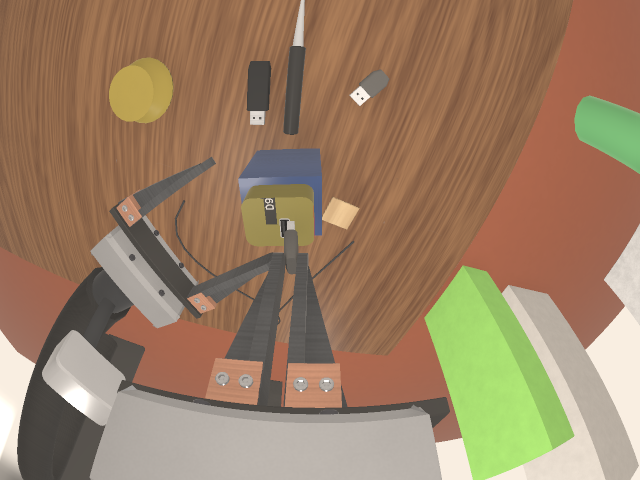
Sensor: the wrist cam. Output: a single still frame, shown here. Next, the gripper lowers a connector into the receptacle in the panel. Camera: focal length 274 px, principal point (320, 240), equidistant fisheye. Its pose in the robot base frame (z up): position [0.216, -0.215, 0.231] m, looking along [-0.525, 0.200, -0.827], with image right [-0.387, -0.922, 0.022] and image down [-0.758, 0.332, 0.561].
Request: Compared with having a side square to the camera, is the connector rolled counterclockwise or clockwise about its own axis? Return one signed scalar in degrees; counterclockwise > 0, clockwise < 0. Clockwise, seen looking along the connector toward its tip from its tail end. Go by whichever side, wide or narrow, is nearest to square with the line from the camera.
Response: 3
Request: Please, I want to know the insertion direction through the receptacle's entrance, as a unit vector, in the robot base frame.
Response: [0.00, 0.00, -1.00]
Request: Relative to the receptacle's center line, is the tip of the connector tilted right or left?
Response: left
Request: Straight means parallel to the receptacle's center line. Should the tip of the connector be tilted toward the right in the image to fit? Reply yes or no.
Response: yes
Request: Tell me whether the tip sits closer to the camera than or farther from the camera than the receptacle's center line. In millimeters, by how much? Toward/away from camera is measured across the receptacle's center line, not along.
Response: closer, 2.2 mm
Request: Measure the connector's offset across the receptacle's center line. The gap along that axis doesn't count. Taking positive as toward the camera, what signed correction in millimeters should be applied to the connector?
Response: -2.2 mm
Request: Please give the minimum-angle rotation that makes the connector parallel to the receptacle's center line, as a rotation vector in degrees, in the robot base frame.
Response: [-3, 3, 0]
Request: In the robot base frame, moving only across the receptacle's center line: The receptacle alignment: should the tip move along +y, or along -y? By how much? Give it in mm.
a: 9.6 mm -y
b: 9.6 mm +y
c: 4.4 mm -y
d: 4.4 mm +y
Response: d
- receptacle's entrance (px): (285, 228)
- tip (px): (291, 229)
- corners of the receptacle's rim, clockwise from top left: (280, 219), (288, 219), (290, 236), (281, 237)
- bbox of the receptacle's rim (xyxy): [280, 219, 290, 237]
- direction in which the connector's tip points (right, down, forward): [-0.09, -0.58, 0.81]
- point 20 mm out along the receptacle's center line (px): (282, 247)
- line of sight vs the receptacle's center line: 32°
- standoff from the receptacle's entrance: 3.7 mm
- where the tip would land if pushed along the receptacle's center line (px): (291, 226)
